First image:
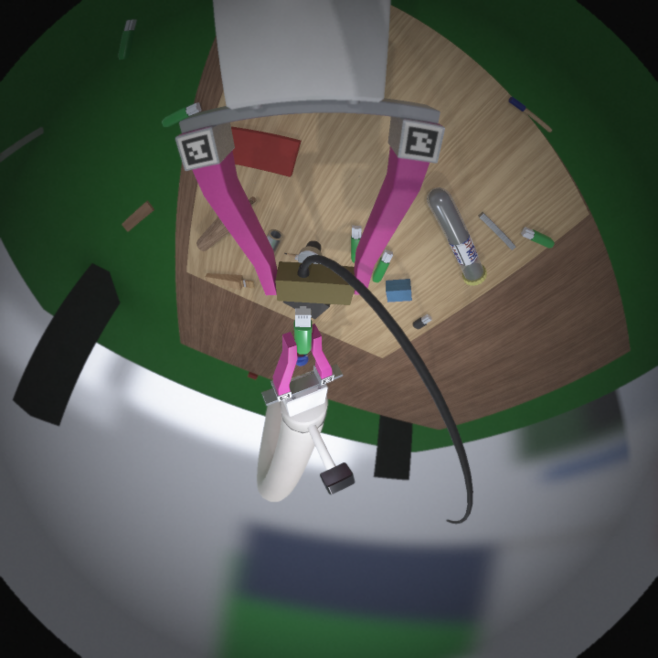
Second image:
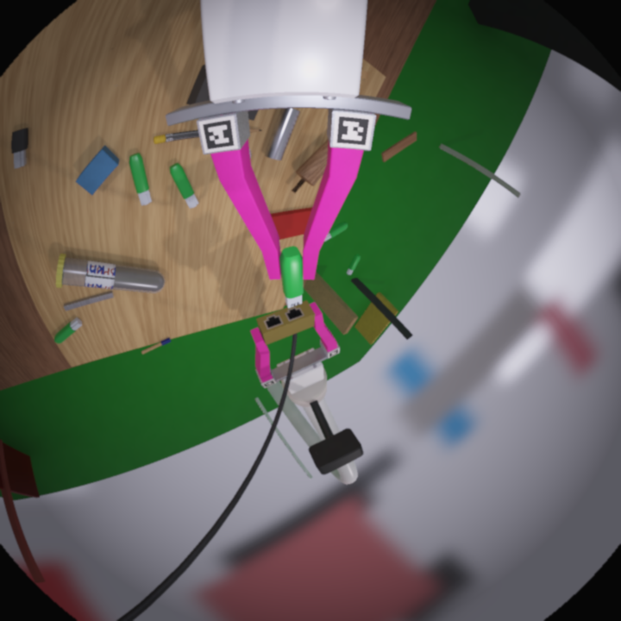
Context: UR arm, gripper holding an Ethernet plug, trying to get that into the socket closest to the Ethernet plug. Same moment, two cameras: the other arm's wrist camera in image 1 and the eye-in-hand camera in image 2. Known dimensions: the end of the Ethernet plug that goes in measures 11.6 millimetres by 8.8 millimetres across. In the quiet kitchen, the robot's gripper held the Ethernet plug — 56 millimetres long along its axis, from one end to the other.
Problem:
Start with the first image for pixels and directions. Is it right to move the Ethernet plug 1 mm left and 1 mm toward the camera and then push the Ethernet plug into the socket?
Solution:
Not yet. That move goes the wrong way. Roll the Ethernet plug 2.8° counterclockwise, as seen from its back end. Move the Ethernet plug 1 mm left and 1 mm away from the camera. Then guide it straight in.
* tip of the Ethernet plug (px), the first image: (303, 311)
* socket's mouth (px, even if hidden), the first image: (302, 294)
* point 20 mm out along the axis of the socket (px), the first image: (301, 311)
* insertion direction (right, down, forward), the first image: [0.11, -0.54, -0.84]
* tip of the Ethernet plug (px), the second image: (293, 302)
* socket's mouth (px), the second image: (294, 314)
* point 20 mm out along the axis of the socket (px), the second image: (294, 300)
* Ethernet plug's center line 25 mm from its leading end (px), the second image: (292, 282)
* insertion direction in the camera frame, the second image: [-0.03, 0.58, 0.82]
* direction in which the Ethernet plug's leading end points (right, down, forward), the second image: [-0.02, 0.54, 0.84]
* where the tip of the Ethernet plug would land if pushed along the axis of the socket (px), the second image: (294, 315)
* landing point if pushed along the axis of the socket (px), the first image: (303, 295)
